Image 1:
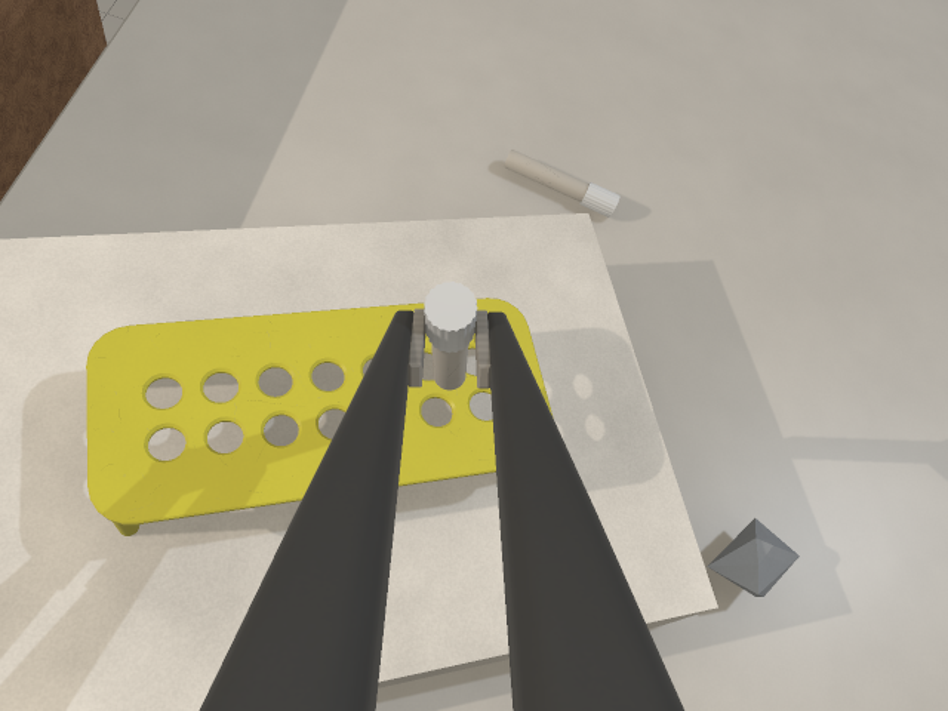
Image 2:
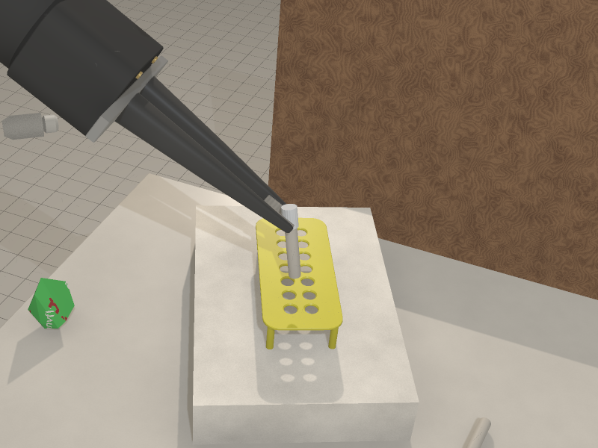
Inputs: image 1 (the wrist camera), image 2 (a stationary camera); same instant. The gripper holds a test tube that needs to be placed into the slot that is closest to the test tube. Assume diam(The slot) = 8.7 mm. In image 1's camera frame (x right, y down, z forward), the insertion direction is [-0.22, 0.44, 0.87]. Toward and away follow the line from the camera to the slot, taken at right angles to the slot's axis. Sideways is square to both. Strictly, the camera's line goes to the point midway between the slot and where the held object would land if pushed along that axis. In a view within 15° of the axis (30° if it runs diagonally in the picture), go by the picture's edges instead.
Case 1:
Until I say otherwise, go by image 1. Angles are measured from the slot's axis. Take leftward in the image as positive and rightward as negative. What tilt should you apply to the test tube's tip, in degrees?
6°
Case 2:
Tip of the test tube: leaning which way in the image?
Right
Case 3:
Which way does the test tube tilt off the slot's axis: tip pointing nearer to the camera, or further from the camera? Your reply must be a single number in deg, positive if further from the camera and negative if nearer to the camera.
13
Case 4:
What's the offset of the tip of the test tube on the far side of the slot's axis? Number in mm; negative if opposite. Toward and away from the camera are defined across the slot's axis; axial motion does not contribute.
2.5
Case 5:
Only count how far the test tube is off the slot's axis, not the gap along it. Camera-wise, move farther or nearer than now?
Nearer
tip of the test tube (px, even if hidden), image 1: x=449, y=375
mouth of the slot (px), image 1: x=437, y=410
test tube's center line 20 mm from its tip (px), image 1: x=450, y=351
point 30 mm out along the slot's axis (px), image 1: x=460, y=361
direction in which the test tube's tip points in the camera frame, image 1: [-0.03, 0.29, 0.96]
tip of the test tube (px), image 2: x=294, y=276
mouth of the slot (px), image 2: x=289, y=294
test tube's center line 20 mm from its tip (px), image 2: x=292, y=248
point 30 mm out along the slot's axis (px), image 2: x=292, y=259
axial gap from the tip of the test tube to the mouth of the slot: 16.6 mm
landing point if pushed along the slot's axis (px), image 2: x=293, y=295
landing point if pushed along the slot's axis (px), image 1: x=437, y=401
